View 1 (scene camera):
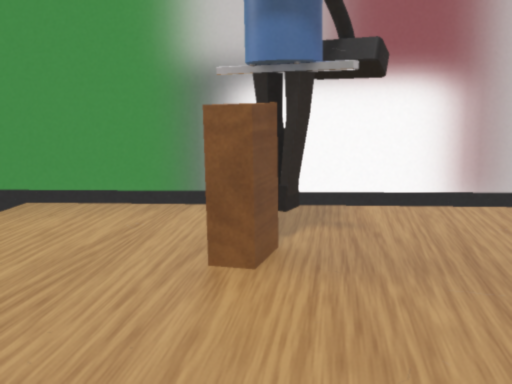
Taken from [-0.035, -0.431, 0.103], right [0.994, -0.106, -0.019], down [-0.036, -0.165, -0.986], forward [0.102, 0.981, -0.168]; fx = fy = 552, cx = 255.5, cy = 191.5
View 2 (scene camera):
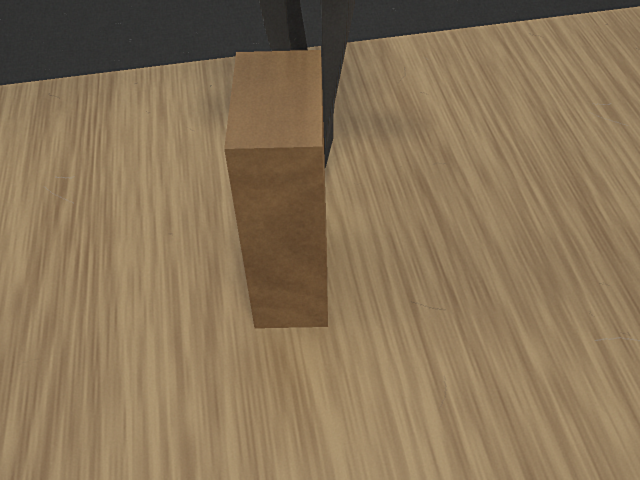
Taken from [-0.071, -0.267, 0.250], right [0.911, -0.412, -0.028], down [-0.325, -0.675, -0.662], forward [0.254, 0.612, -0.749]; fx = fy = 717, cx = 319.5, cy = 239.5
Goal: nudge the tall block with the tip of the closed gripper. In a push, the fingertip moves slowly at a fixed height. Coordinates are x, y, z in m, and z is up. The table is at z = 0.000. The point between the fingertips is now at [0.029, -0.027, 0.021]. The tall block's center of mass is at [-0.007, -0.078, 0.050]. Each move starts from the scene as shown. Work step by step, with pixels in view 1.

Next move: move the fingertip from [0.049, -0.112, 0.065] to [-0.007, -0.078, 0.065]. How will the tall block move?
Center of mass: [243, 181]
Path: [341, 161] to [242, 158]
The push is 0.065 m up, and the edge of the base is 0.016 m past the center of mass.
Tipping takes table friction over about 0.2, and most tables have more.
Answer: It starts to tip over.

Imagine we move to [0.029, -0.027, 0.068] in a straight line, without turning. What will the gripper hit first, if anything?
Path of the gripper's tip: [285, 208] to [284, 145]
Height above the table: 0.021 m to 0.068 m
Nothing is in the way.
Answer: Nothing

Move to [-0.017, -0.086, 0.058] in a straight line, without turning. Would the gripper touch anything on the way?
Path of the gripper's tip: [285, 208] to [227, 170]
Height above the table: 0.021 m to 0.058 m
After 0.024 m, a finger hits the tall block at [276, 102].
Answer: Yes.
